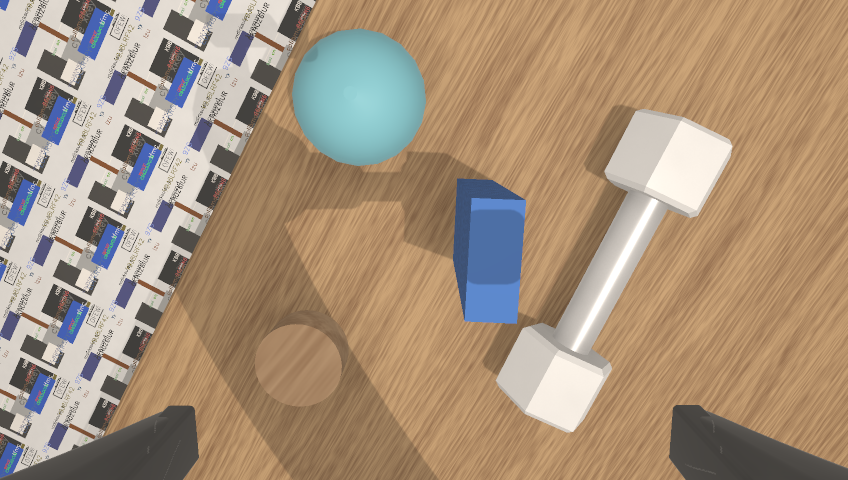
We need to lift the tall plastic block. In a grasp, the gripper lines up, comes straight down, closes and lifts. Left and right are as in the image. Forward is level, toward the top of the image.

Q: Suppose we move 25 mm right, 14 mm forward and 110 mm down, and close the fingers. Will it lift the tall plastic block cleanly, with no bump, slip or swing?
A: No

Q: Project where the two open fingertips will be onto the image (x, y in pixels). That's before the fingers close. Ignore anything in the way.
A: [367, 261] and [619, 260]

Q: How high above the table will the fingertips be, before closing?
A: 128 mm

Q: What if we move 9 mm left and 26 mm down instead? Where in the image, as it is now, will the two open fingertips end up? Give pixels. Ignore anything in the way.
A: [204, 381] and [592, 380]
